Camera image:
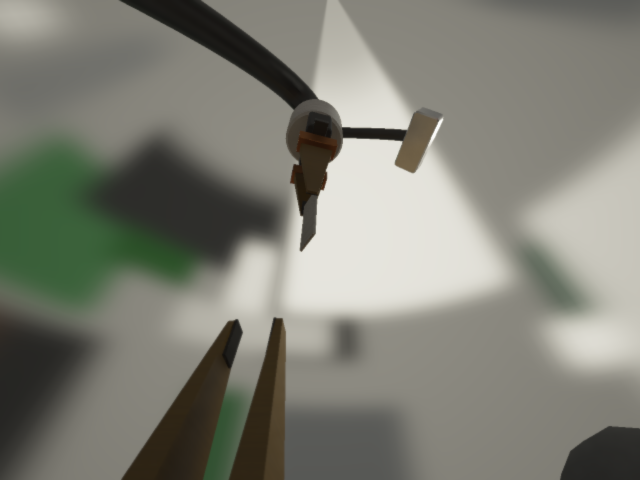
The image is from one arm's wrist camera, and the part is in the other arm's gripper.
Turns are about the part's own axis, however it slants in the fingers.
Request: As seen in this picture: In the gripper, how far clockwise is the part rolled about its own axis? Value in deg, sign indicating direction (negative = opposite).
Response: 16
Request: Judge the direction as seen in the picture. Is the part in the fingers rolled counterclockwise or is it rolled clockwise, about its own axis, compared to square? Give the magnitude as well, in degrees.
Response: Clockwise, 16°
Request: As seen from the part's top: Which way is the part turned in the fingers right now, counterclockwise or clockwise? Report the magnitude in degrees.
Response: Counterclockwise, 16°
